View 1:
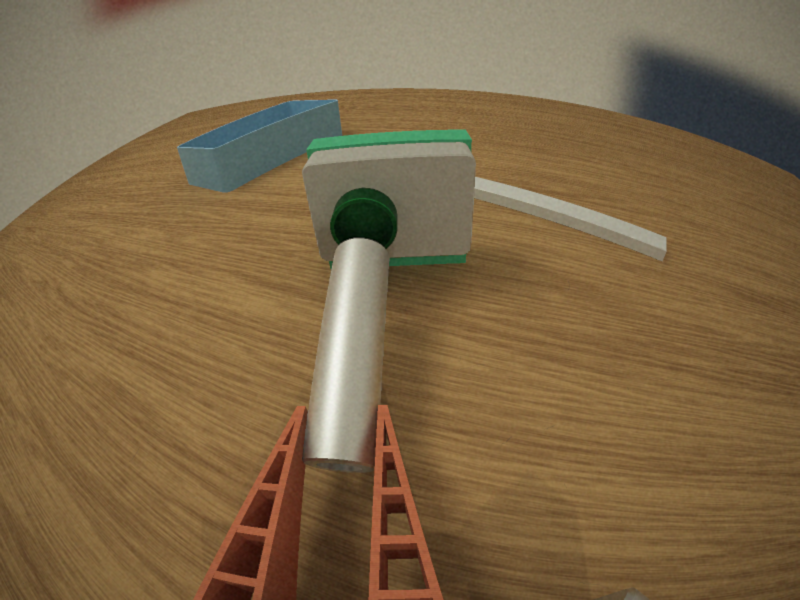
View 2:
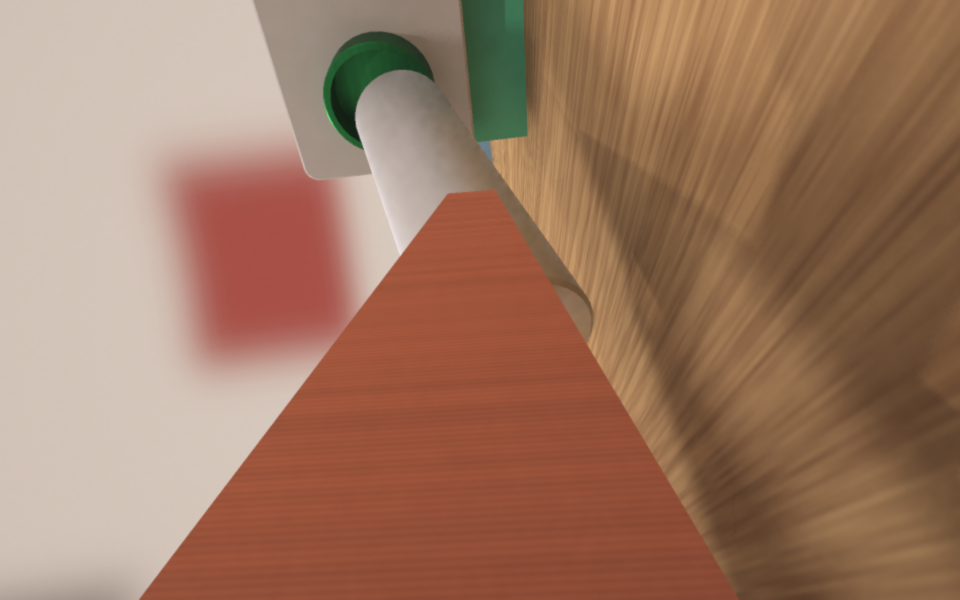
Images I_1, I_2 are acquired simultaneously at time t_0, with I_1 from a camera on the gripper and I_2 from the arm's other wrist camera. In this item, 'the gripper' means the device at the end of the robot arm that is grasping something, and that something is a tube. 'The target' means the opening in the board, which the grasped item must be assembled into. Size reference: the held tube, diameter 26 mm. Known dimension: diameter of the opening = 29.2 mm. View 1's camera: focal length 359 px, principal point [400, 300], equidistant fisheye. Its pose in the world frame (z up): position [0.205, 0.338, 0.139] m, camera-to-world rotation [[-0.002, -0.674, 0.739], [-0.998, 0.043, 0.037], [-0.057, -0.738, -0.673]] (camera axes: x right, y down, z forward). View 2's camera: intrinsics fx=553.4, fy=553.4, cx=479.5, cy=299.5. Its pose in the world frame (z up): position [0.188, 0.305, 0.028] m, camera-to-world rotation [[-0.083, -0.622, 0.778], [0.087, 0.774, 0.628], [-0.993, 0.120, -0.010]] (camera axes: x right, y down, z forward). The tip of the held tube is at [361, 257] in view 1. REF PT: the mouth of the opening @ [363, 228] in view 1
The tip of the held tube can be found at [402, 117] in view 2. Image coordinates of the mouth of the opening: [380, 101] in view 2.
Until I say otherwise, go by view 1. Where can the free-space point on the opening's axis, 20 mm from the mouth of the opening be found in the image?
[359, 251]
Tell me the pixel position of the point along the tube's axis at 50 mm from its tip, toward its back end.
[350, 353]
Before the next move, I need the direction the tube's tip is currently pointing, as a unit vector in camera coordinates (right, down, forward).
[0.03, -0.82, 0.58]
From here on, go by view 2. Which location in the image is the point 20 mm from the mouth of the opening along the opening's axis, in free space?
[375, 126]
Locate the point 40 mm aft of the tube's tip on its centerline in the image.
[436, 183]
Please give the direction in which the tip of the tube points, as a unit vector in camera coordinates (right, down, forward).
[-0.29, -0.62, 0.73]
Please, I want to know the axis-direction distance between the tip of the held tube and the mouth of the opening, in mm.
15 mm
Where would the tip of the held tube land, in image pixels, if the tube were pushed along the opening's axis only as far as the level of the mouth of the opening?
[403, 99]
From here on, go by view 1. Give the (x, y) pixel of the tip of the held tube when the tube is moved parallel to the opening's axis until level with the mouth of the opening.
[364, 240]
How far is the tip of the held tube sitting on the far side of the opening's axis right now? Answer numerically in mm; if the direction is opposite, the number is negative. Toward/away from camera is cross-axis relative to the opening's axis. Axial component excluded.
7
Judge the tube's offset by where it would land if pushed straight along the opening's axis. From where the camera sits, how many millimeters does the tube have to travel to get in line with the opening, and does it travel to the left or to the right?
1 mm, to the left
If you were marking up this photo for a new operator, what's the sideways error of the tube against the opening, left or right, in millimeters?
Right, 1 mm
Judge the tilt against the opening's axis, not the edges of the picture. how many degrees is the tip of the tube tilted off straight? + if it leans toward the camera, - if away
+12°
